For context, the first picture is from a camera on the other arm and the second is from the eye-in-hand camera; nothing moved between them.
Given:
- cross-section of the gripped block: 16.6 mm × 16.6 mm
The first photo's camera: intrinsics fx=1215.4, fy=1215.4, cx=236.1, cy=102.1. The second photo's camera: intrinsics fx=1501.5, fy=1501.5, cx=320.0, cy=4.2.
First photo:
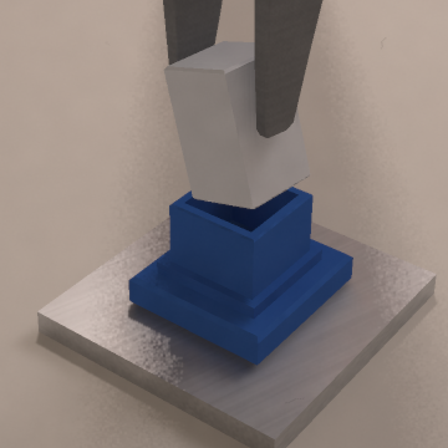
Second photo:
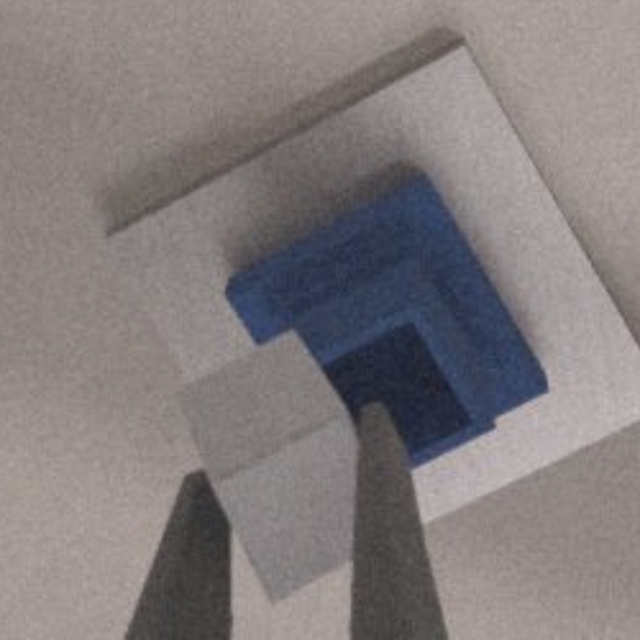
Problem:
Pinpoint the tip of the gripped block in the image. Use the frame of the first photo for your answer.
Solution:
(252, 188)
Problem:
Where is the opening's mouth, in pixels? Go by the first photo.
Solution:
(241, 198)
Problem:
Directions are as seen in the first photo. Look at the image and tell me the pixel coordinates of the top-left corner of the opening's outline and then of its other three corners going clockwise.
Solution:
(184, 202), (233, 167), (298, 194), (251, 232)
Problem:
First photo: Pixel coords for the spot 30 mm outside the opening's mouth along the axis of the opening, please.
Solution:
(245, 74)
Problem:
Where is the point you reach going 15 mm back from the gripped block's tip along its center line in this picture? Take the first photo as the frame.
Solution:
(236, 117)
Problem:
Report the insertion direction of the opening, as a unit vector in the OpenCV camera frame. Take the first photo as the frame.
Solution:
[-0.02, 0.87, 0.49]
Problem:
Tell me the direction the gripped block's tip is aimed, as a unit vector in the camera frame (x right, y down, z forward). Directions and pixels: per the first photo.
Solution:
[0.20, 0.94, 0.28]
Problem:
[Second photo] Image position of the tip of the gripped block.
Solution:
(260, 413)
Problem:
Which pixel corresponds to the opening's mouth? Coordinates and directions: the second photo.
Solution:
(386, 400)
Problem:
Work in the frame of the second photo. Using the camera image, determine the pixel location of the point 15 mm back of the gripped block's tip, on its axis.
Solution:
(285, 461)
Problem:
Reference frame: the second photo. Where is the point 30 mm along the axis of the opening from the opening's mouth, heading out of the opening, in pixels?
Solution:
(385, 526)
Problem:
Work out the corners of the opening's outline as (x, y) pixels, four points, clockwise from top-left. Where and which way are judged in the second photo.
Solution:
(298, 377), (411, 320), (474, 424), (362, 479)
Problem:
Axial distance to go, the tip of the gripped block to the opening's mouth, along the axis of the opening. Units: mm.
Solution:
13.6 mm
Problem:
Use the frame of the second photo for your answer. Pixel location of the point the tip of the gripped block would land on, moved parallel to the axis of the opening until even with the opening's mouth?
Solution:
(269, 363)
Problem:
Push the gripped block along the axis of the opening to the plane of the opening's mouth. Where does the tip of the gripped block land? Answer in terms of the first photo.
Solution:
(250, 245)
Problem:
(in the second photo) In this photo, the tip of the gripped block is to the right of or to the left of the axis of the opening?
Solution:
Left
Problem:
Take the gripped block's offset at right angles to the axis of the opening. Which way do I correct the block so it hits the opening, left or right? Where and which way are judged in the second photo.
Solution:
right
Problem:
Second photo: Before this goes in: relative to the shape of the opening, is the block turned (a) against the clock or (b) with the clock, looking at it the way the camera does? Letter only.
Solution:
b
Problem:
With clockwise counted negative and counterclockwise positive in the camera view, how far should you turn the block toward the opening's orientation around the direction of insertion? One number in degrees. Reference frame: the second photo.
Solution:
+7°
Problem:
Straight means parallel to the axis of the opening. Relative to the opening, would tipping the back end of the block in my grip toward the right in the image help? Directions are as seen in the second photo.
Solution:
No
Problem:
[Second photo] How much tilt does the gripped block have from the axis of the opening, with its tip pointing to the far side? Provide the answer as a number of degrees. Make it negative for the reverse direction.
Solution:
+8
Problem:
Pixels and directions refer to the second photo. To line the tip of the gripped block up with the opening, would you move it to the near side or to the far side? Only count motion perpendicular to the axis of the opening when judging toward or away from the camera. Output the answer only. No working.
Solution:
Far side
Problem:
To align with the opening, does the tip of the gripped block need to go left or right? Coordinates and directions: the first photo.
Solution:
Left
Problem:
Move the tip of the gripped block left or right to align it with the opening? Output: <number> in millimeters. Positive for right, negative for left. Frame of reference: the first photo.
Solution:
-2.0
